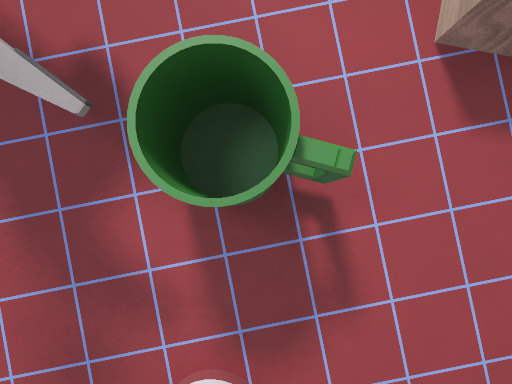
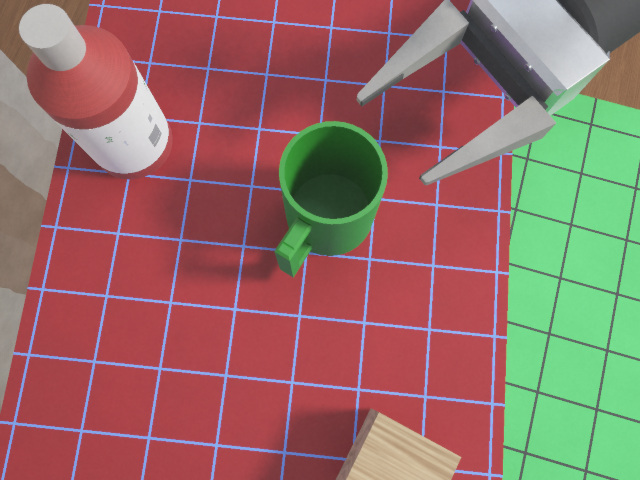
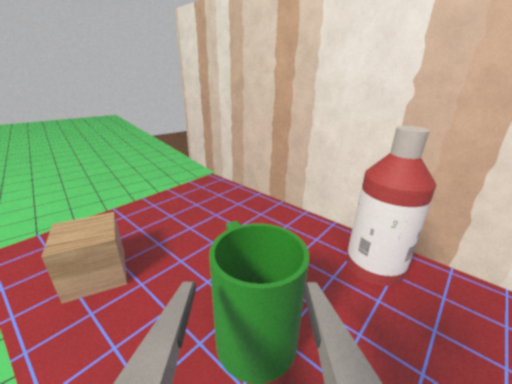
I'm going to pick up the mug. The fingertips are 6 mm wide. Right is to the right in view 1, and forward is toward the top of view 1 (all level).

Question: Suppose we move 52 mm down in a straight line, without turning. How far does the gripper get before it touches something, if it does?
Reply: All the way
